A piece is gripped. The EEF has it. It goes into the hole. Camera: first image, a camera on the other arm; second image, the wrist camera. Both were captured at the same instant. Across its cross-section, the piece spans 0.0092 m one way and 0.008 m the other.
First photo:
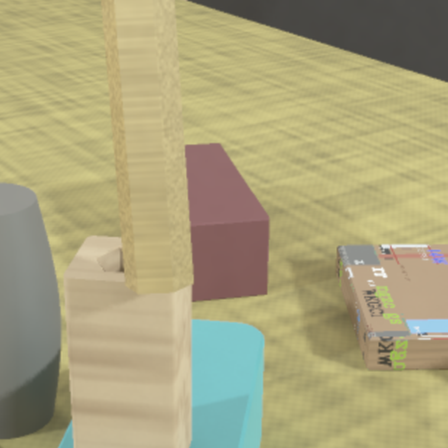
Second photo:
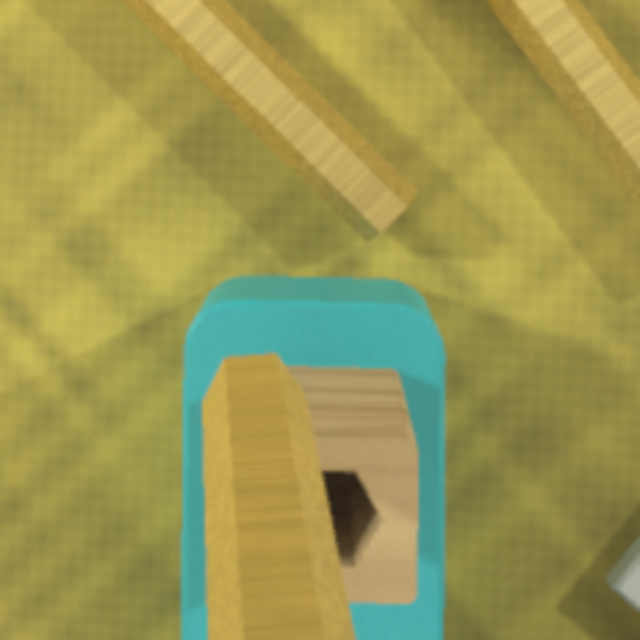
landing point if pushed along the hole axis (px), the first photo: (159, 297)

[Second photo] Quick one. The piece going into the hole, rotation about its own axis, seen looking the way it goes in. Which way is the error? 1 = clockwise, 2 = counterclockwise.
2

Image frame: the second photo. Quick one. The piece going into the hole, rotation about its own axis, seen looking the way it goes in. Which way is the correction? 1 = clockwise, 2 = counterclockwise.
1

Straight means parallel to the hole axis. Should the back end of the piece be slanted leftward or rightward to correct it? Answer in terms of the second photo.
It should be slanted leftward.
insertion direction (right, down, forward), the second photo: [0.10, 0.02, 0.99]
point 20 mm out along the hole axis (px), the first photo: (125, 127)
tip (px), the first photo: (159, 284)
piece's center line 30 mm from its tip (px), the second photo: (271, 556)
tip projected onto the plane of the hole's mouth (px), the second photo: (254, 393)

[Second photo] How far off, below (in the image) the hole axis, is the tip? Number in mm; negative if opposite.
-11.2

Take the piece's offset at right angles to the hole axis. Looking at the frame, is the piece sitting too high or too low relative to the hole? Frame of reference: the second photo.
Too high
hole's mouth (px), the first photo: (129, 259)
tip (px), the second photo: (253, 397)
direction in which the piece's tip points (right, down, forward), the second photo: [0.01, -0.15, 0.99]
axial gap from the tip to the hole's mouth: 1.9 mm

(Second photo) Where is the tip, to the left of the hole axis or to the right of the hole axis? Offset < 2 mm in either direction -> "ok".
left
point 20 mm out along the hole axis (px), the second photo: (327, 592)

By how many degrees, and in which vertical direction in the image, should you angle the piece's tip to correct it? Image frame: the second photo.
10° down

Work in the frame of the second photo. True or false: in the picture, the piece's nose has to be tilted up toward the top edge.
False
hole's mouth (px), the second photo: (327, 519)
